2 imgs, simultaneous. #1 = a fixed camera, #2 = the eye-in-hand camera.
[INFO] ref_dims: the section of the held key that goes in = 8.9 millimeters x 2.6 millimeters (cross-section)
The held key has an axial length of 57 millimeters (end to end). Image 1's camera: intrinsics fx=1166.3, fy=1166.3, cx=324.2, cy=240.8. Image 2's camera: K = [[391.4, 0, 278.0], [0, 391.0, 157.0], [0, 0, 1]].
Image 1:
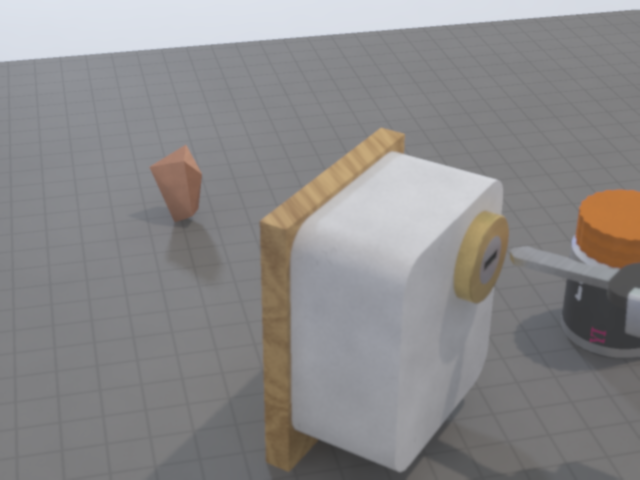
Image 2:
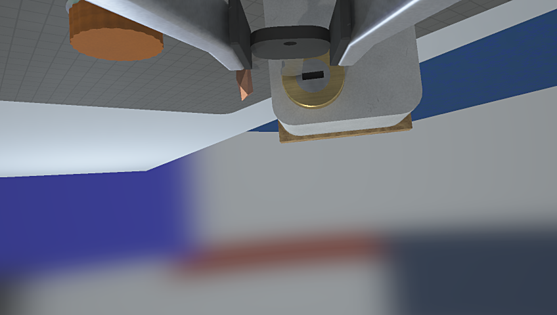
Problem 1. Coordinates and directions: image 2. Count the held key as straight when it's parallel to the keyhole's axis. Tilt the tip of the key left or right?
Right

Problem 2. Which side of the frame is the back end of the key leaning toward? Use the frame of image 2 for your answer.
Right

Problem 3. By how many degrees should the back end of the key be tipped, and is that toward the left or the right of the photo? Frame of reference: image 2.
4°, toward the left.

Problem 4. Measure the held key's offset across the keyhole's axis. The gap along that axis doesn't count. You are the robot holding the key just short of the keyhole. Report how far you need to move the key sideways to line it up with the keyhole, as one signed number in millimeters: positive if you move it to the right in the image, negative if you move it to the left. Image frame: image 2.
+8.8 mm

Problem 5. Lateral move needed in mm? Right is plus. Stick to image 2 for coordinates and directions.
8.8 mm

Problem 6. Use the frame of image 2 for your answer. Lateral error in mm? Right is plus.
-8.8 mm

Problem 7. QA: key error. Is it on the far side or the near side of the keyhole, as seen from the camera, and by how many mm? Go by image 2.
Far side, 2.4 mm

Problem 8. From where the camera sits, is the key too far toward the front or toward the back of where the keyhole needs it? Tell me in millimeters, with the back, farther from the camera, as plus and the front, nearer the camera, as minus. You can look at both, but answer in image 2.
+2.4 mm

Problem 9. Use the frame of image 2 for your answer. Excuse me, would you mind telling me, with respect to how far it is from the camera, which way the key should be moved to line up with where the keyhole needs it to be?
Nearer the camera

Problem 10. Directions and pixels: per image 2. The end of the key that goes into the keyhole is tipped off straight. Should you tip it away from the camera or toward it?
toward
